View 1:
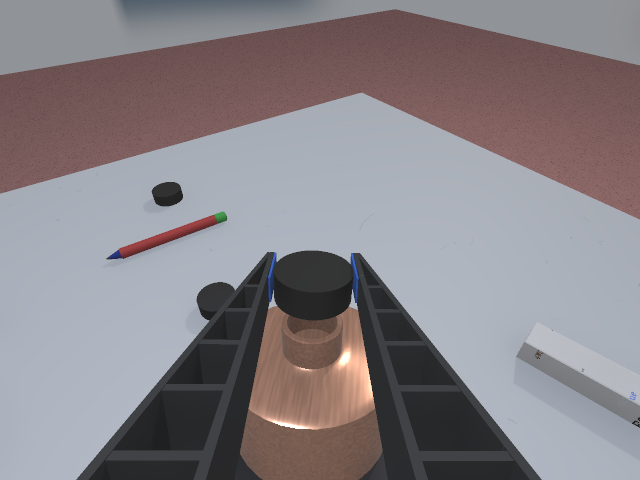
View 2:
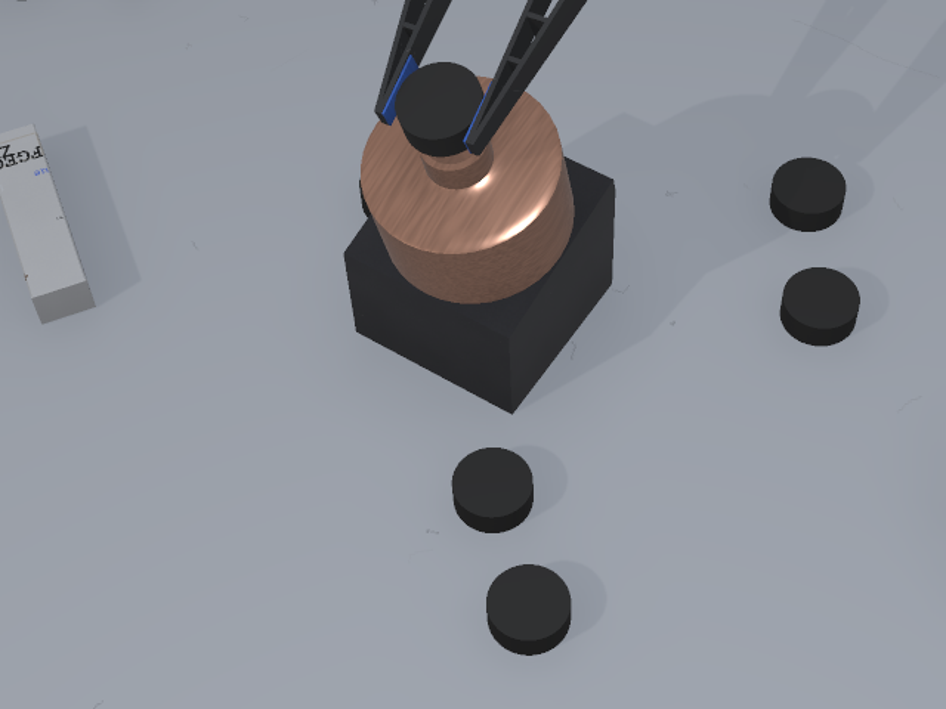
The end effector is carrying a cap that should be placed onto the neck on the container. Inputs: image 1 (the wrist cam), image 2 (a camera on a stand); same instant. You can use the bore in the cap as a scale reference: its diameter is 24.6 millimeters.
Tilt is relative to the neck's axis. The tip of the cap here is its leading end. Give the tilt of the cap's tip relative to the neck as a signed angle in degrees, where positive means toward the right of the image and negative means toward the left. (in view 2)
+2°

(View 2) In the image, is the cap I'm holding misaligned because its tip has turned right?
Yes

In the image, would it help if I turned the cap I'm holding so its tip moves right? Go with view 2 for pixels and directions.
No
